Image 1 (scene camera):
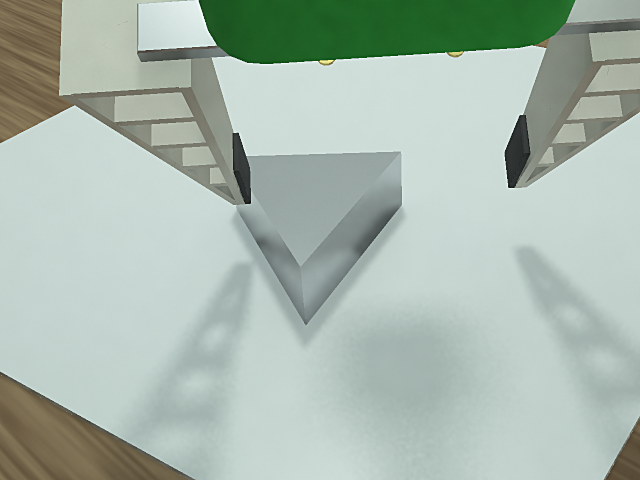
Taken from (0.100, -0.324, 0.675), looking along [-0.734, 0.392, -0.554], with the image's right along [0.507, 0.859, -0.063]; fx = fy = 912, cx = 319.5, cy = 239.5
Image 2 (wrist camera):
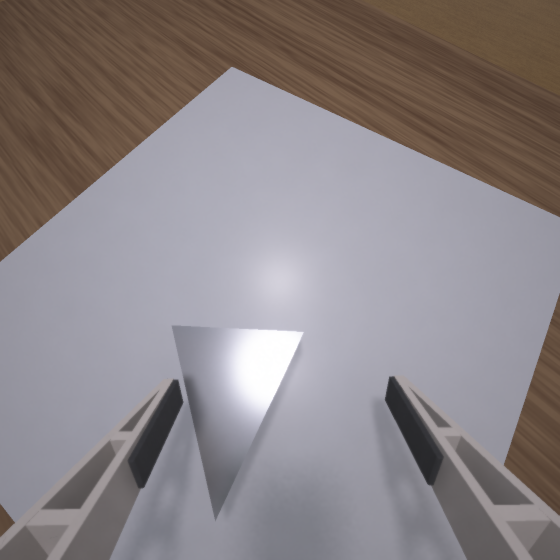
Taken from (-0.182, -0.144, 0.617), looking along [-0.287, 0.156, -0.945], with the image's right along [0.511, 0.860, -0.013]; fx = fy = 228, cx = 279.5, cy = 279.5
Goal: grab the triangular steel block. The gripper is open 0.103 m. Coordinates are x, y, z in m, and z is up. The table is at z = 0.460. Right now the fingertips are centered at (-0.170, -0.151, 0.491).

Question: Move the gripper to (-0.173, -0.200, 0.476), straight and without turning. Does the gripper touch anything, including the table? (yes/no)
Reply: no

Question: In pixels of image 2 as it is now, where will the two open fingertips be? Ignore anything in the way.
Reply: (107, 432) and (298, 429)

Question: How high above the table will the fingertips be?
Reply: 0.016 m
